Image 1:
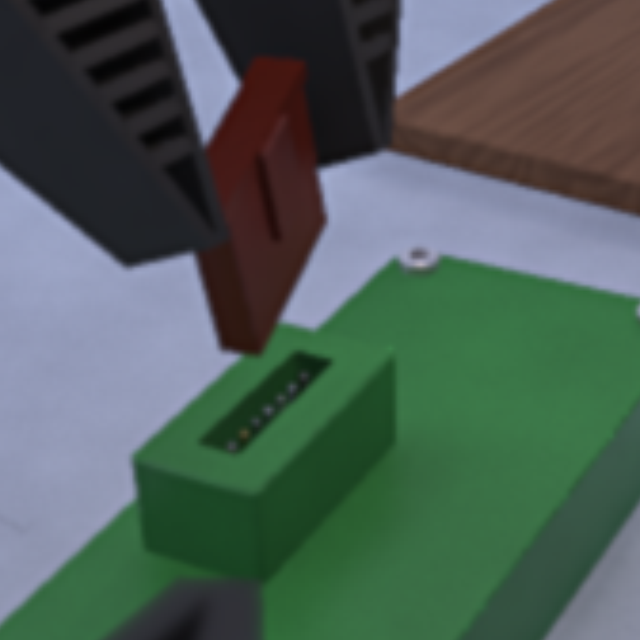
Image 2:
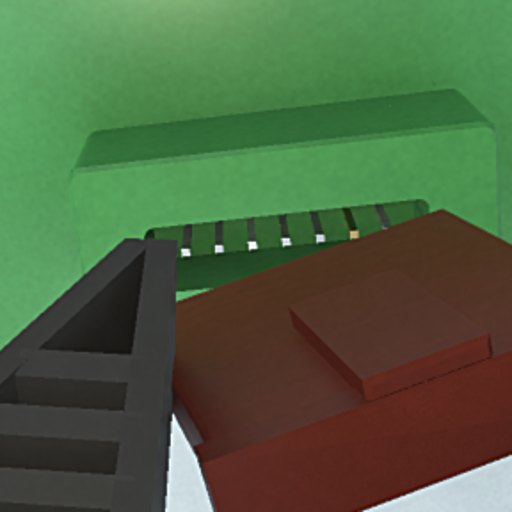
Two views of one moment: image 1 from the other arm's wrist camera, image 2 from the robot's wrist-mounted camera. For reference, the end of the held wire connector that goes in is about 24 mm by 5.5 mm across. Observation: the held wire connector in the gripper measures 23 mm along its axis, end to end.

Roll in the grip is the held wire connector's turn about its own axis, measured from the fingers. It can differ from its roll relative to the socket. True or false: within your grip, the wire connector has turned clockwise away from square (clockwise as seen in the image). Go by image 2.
False

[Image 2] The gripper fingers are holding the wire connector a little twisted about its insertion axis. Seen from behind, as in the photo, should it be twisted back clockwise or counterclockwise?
Clockwise

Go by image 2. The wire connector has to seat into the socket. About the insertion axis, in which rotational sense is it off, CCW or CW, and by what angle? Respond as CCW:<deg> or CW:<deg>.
CCW:8

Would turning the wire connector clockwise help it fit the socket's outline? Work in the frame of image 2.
Yes.

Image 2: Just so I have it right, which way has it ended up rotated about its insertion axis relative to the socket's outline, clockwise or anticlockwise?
Anticlockwise

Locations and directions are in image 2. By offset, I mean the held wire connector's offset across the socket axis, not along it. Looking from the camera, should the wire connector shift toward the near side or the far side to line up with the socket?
Far side

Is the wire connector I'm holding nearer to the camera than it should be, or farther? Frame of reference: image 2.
It's nearer than it should be.

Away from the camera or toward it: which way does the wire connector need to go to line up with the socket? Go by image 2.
away

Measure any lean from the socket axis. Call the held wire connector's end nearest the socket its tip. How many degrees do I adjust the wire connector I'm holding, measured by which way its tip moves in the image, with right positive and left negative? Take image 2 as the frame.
15°

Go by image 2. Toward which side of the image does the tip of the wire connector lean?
Left

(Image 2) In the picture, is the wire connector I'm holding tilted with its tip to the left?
Yes
